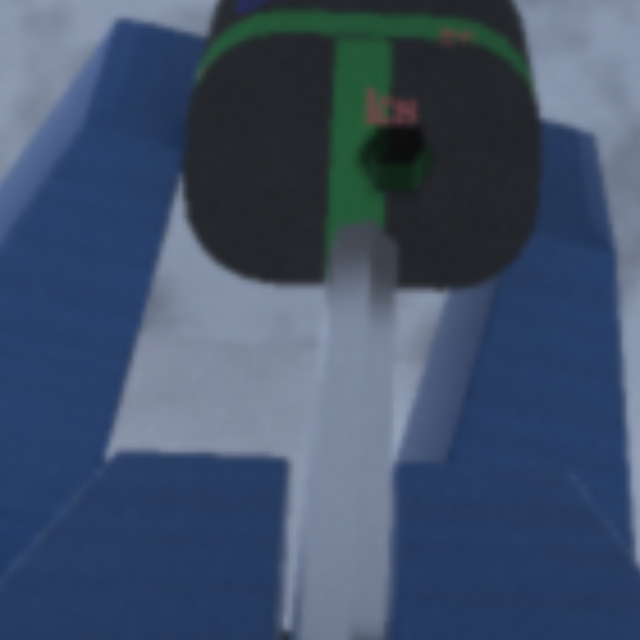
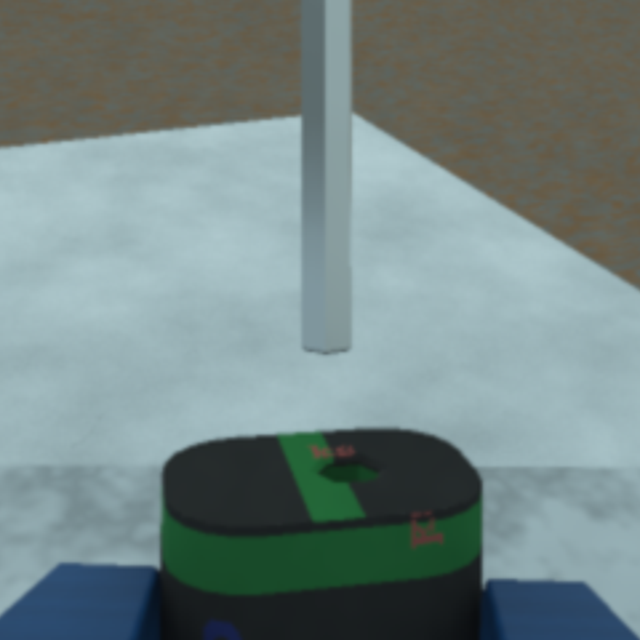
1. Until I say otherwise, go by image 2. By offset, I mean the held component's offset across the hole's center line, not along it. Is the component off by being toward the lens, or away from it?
Toward the lens, 2 mm.

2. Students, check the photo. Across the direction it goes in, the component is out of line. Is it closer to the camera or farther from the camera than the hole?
Closer

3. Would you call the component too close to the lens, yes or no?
Yes

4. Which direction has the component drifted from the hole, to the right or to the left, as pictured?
It has drifted to the left.

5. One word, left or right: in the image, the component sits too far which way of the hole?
left
